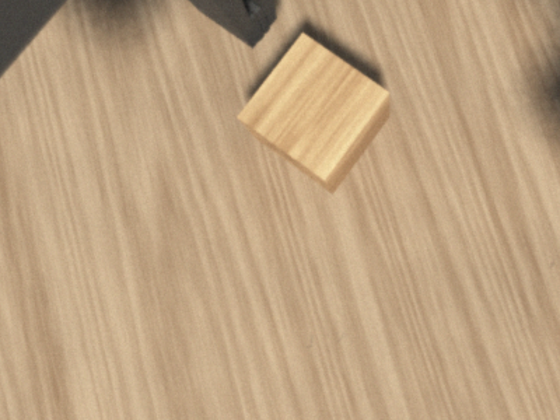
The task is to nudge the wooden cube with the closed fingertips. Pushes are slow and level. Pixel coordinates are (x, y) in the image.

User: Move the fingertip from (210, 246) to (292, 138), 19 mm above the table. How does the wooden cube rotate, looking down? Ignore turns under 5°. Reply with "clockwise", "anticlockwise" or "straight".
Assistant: straight
